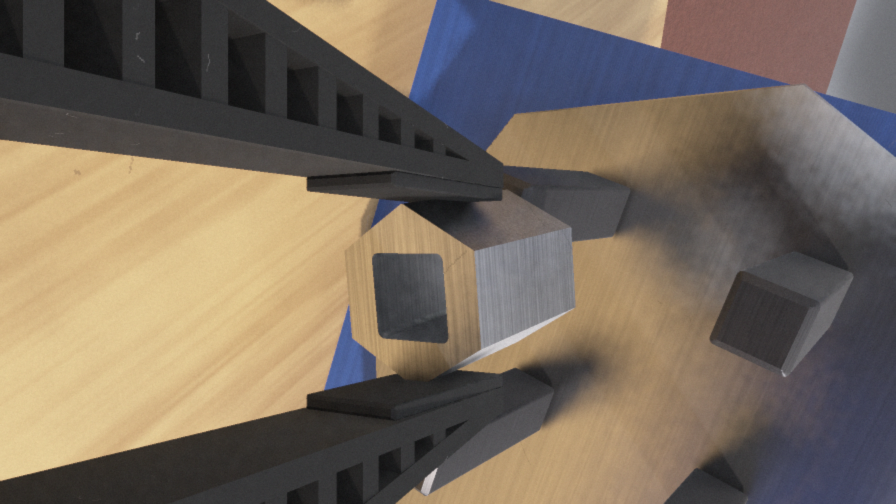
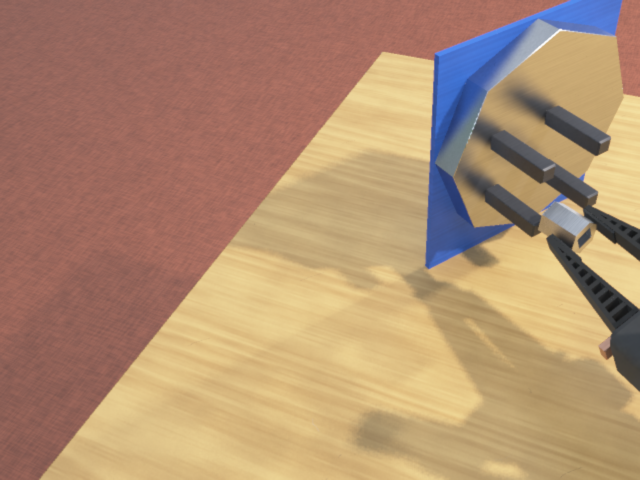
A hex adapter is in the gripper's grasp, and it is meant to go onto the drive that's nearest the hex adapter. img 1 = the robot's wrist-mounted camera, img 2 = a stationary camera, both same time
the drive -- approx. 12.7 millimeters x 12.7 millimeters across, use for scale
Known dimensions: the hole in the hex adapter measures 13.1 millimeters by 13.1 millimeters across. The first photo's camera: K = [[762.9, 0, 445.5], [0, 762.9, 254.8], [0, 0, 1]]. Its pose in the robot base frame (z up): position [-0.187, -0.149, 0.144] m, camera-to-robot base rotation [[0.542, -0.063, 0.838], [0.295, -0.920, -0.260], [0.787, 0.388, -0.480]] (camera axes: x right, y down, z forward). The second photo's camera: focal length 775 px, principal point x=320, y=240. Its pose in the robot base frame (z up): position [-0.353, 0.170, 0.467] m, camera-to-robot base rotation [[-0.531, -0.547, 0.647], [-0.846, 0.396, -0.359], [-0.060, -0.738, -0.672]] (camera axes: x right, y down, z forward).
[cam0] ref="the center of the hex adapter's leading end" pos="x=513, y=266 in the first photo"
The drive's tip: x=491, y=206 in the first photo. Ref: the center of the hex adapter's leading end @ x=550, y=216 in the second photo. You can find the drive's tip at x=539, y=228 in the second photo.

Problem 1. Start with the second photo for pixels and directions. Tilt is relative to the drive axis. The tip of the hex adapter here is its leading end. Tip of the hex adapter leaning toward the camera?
Yes
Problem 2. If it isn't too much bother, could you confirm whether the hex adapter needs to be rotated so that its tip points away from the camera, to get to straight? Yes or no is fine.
Yes
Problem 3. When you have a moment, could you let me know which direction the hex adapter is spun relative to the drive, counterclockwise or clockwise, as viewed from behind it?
Counterclockwise
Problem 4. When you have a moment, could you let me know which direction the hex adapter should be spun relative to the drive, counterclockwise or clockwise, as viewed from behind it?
Clockwise
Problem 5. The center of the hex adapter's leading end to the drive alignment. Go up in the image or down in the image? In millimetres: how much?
Down, 11.9 mm
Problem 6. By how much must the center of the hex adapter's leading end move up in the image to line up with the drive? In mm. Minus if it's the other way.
-11.9
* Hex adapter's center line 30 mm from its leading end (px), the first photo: x=412, y=296
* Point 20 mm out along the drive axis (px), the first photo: x=430, y=207
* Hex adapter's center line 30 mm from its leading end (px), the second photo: x=583, y=237
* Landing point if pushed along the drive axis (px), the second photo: x=549, y=215
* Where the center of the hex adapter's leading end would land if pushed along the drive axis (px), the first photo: x=516, y=265
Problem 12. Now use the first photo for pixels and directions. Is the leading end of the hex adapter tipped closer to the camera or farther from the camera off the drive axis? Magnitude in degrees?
Closer, 2°
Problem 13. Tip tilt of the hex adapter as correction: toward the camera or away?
As correction, the tip should be tilted 2° away from the camera.
